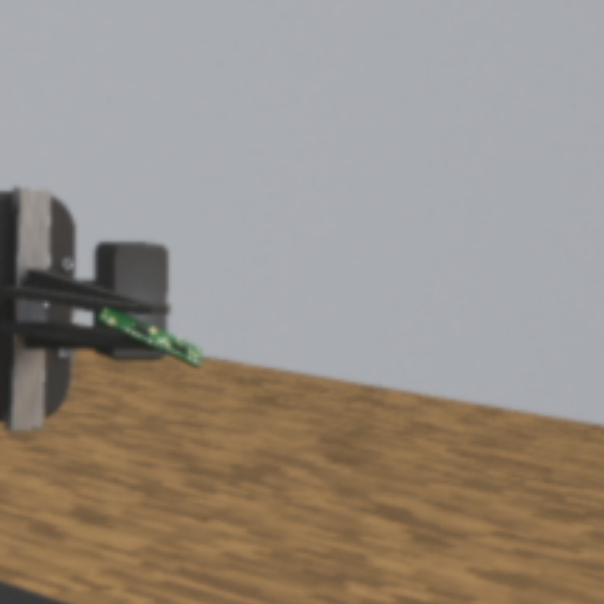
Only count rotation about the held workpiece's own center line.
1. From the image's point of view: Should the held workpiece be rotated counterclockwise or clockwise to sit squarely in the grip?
Counterclockwise
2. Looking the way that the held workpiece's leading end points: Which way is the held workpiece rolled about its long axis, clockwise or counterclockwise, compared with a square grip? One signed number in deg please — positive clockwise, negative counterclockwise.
-22
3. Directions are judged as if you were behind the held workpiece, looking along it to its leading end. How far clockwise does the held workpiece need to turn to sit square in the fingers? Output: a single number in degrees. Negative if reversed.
22
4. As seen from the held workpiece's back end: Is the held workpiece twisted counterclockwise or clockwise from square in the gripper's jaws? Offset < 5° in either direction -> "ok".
Counterclockwise
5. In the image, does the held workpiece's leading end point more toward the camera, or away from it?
Toward
